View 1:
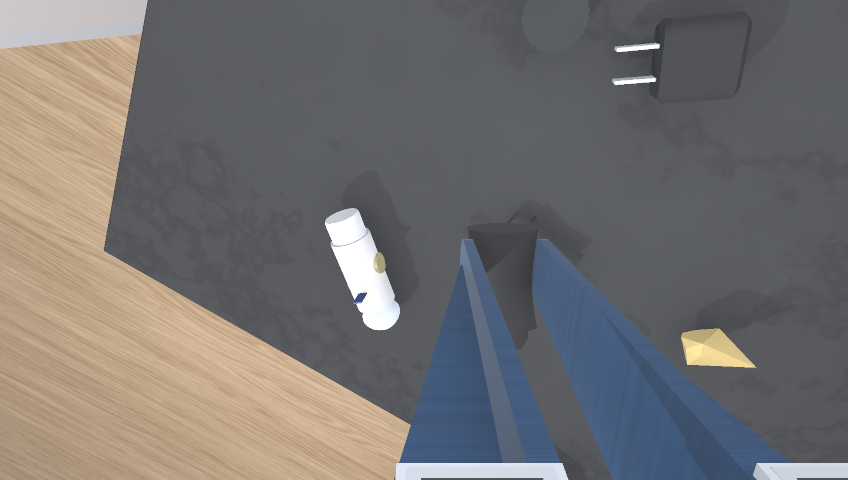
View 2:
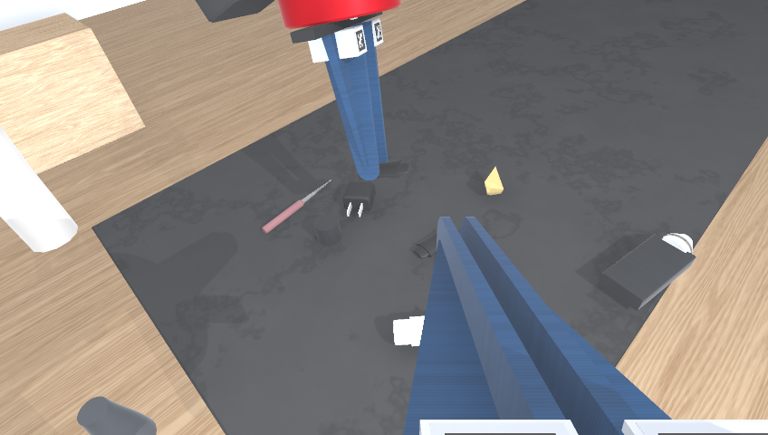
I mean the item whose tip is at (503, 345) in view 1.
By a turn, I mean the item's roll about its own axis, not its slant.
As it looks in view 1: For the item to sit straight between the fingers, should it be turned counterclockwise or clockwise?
Counterclockwise

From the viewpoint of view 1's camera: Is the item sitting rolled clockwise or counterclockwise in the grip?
Clockwise

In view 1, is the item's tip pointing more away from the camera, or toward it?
Away

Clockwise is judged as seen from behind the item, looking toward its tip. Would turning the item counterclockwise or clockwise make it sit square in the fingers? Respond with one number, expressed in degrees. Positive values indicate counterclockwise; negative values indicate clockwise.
12.7
